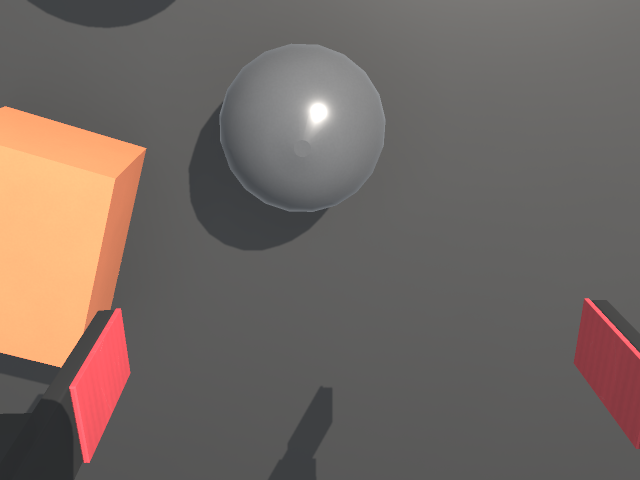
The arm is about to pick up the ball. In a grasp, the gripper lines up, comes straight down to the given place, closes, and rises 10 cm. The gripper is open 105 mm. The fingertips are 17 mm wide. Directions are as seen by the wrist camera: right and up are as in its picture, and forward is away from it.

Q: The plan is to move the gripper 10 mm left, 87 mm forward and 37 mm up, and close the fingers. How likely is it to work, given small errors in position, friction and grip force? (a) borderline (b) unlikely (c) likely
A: a

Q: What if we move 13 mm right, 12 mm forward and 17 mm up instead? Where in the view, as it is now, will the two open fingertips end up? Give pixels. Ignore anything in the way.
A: [192, 266] and [608, 257]
